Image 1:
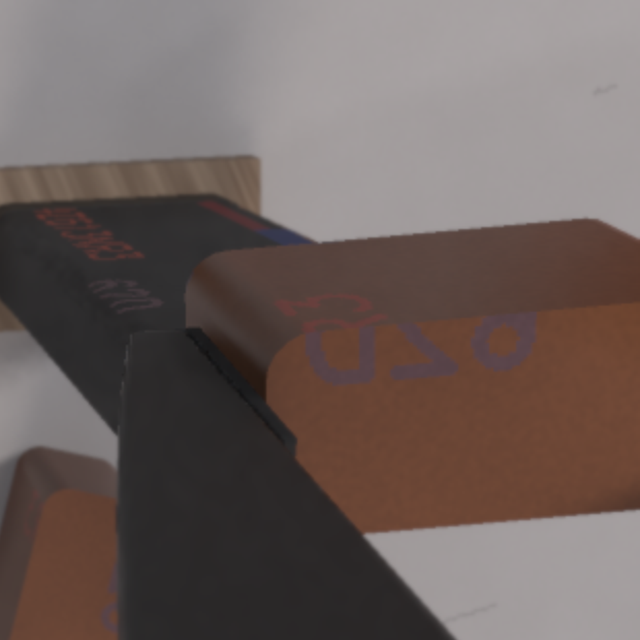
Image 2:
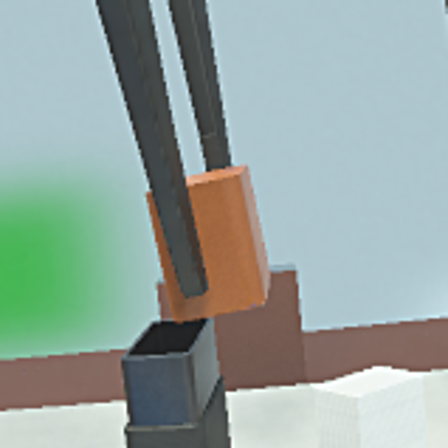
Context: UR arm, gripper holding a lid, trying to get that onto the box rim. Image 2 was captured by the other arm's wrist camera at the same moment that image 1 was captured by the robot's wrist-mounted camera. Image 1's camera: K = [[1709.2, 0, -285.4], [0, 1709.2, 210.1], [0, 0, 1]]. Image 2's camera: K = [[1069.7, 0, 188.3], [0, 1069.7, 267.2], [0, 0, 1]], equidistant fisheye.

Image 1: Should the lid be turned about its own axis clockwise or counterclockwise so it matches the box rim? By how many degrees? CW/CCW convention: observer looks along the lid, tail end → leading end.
clockwise, 3 degrees

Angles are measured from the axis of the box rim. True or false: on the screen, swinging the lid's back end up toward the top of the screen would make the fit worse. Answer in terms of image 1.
False

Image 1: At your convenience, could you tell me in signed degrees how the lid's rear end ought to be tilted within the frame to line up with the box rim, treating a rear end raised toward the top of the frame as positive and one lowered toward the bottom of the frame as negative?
+6°

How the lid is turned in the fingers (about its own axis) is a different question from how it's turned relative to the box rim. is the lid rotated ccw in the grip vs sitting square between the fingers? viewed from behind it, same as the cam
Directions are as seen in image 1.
yes

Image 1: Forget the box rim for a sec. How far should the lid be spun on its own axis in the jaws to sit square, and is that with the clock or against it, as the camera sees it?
5 degrees with the clock

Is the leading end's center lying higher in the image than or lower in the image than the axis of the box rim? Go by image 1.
higher

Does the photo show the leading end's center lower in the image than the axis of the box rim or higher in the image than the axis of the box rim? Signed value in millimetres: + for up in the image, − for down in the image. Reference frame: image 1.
12.7

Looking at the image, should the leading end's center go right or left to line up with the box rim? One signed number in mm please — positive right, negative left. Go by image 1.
-0.2
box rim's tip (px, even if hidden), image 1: (364, 430)
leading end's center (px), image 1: (403, 324)
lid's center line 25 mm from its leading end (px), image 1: (522, 417)
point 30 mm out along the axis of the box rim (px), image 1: (496, 525)
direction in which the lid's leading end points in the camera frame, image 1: [0.00, -0.24, 0.97]
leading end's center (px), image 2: (225, 296)
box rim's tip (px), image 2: (169, 336)
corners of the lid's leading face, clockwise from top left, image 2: (191, 288), (271, 272), (266, 306), (170, 325)
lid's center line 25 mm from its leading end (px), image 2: (200, 178)
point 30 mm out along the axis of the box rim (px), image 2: (154, 194)
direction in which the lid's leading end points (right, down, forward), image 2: [0.21, 0.97, 0.12]
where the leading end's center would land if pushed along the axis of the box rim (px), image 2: (229, 332)
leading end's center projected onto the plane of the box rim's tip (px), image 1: (373, 309)

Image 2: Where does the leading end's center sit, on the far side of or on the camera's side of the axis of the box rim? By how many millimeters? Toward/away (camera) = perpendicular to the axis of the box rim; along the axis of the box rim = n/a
camera's side, 2.8 mm

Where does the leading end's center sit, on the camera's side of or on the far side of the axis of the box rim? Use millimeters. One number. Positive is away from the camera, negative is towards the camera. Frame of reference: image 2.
-2.8
